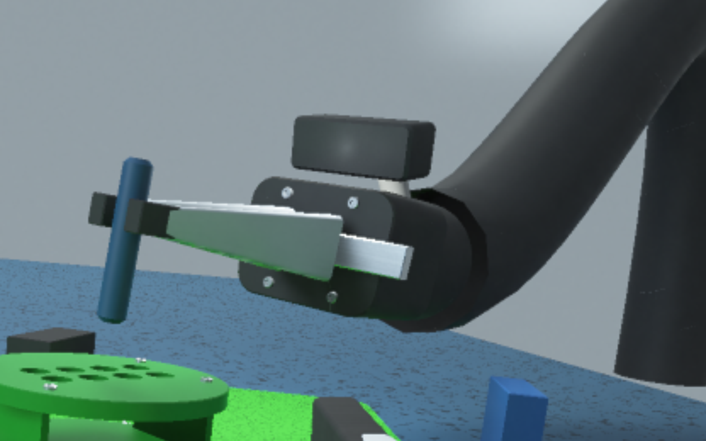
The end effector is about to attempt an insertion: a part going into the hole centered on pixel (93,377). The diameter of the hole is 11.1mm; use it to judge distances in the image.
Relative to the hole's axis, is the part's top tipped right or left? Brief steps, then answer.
Tip at (110, 321)
50 mm back along its center line: (135, 178)
If it were straight, that would be at (122, 177)
The difference has a component of 13.2 px right
At about 2.93 px/mm, that's 13.2 / 2.93 = 4.5 mm
Its top leans asin(4.5 / 50) = 5° that way, so its tip points left
Final answer: Right
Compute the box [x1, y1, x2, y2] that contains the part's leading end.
[100, 319, 120, 324]
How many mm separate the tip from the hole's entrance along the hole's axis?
19.4 mm
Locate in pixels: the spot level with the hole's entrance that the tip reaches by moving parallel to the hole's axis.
(105, 376)
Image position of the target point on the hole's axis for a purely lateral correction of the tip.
(97, 322)
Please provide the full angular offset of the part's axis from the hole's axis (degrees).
6 degrees
